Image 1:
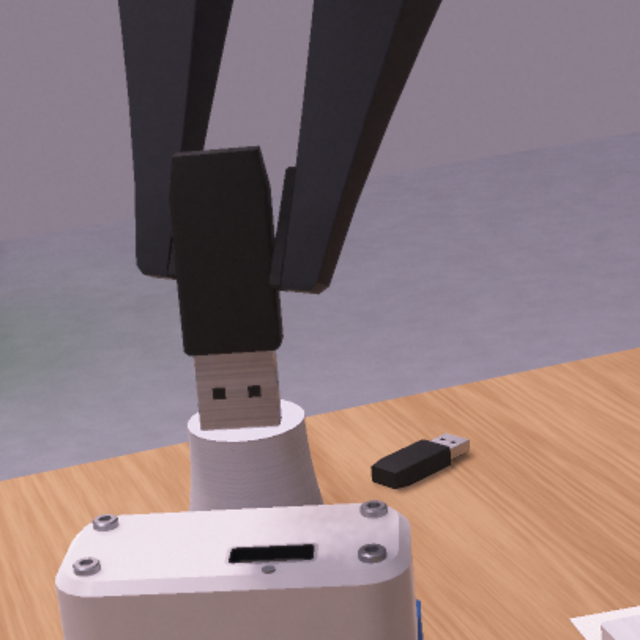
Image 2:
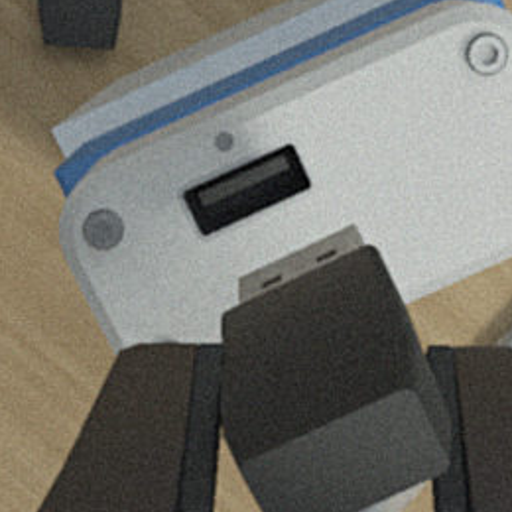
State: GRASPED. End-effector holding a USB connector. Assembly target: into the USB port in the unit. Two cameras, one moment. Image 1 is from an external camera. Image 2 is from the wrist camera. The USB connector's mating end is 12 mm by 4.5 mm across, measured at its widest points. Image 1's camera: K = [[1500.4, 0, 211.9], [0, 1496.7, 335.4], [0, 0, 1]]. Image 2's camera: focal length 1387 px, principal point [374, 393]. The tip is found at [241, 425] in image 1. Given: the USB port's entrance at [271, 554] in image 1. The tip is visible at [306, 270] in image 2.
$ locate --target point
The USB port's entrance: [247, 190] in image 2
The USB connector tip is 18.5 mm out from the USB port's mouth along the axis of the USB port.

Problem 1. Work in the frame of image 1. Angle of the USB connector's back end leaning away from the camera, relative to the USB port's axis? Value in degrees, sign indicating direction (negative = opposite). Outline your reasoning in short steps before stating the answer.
If it were straight, the USB connector would be seen about 69° from end-on
It's seen about 75° from end-on
Its back end leans 75 - 69 = 6° away from the camera, so its tip points towards the camera
Answer: 6
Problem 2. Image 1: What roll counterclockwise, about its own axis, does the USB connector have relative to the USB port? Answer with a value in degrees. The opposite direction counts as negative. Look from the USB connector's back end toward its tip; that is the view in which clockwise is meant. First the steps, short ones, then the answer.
Across its tip, its midline runs from [202, 427] to [281, 422]
Matched to the USB port, that would run from [202, 427] to [281, 423]
So it's rolled about 1° counterclockwise
Answer: 1
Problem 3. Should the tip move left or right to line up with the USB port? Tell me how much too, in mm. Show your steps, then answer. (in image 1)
Tip at [241, 425], USB port at [271, 554]
Gap along the axis ≈ 18.5 mm
Pushed straight in, it lands at [253, 536]
Its miss has a component of 15.7 px left
Scale that way ≈ 6.57 px/mm
Offset = 15.7 / 6.57 = 2.4 mm
Answer: 2.4 mm right
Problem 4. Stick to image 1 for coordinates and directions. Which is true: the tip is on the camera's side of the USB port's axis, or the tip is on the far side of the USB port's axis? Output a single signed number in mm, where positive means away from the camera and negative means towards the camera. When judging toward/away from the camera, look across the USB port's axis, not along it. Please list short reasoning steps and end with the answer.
Tip at [241, 425], USB port at [271, 554]
Gap along the axis ≈ 18.5 mm
Pushed straight in, it lands at [253, 536]
Its miss has a component of 19.5 px away from the camera
Scale that way ≈ 2.87 px/mm
Offset = 19.5 / 2.87 = 6.8 mm
Answer: 6.8
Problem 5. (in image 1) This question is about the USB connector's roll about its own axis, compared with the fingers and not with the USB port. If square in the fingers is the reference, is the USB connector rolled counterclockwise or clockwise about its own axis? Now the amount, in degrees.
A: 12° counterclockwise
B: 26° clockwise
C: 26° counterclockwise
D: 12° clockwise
C
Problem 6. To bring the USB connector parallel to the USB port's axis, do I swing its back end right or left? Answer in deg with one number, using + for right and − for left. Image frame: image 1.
-1
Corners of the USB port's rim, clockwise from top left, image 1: [231, 548], [315, 544], [313, 560], [227, 563]
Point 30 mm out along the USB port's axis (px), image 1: [251, 366]
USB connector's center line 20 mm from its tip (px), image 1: [229, 295]
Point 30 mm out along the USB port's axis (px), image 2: [240, 247]
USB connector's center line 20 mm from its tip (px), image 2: [321, 348]
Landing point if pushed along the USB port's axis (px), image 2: [302, 233]
